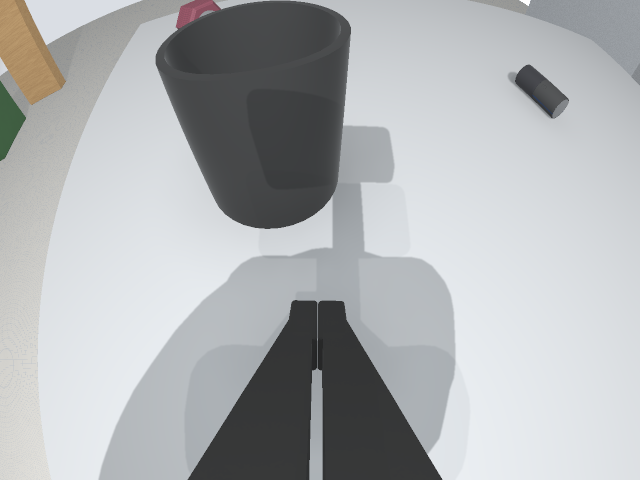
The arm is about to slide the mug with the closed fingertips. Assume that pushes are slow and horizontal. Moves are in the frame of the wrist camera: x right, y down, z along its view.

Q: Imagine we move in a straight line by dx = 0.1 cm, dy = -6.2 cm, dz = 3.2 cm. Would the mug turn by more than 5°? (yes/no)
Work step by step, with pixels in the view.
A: The push goes from (317, 316) to (321, 174).
In the view, it goes mostly up.
The center of mass is at (258, 117). Projected to the push's height, it's at (264, 152).
The push's line passes right of the center of mass.
Pushing up, right of the center of mass, turns it counterclockwise.
Answer: yes

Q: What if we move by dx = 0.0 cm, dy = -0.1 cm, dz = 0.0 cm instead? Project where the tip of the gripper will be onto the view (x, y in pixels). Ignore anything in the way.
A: (318, 314)

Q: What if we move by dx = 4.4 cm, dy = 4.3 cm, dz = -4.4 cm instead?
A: (454, 466)

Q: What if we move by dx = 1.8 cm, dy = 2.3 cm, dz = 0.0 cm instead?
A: (361, 369)
